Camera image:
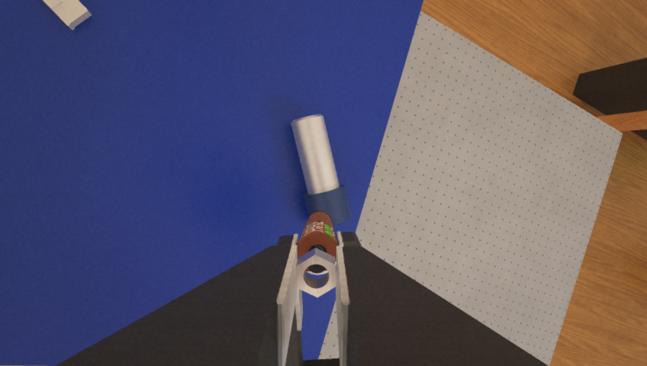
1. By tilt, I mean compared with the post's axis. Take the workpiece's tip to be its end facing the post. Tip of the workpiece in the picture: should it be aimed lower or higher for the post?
lower
